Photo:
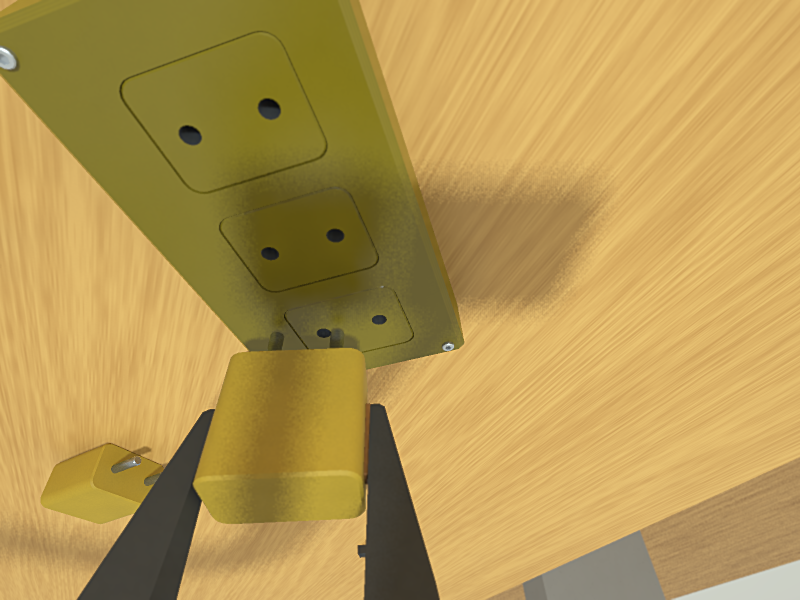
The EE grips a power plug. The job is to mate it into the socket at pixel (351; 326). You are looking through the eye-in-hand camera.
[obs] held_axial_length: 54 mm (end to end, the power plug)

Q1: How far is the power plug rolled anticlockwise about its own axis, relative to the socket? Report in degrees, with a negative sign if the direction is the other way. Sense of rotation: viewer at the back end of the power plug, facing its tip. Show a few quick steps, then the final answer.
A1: Across its tip, its midline runs from (270, 335) to (344, 332)
Matched to the socket, that would run from (274, 342) to (341, 325)
So it's rolled about 16° clockwise
So: -16

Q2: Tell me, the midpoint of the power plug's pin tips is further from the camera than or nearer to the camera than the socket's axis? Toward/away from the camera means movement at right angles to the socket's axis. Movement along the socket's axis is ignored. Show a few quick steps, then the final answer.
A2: Tip at (307, 334), socket at (351, 326)
Gap along the axis ≈ 2.3 mm
Pushed straight in, it lands at (308, 328)
Its miss has a component of 3.8 px further from the camera
Scale that way ≈ 1.99 px/mm
Offset = 3.8 / 1.99 = 1.9 mm
So: Further

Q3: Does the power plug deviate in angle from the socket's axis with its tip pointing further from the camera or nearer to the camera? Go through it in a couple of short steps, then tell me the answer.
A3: If it were straight, the power plug would be seen about 51° from end-on
It's seen about 46° from end-on
Its back end leans 51 - 46 = 5° nearer to the camera, so its tip points further from the camera
So: Further

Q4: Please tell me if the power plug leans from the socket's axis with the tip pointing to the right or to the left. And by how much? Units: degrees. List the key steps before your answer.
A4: Tip at (307, 334)
50 mm back along its center line: (285, 484)
If it were straight, that would be at (292, 493)
The difference has a component of 7.0 px to the left
At about 4.2 px/mm, that's 7.0 / 4.2 = 1.7 mm
Its back end leans asin(1.7 / 50) = 2° that way, so its tip points to the right
So: Right, 2 deg

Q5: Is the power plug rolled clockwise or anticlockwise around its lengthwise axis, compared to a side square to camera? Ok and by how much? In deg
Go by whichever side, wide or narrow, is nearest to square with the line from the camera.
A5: Anticlockwise, 14 deg

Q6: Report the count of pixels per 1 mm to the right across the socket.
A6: 3.1

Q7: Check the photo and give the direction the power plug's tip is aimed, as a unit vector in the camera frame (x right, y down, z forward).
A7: [-0.04, -0.66, 0.75]

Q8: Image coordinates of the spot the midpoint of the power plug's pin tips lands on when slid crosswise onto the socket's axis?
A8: (351, 332)
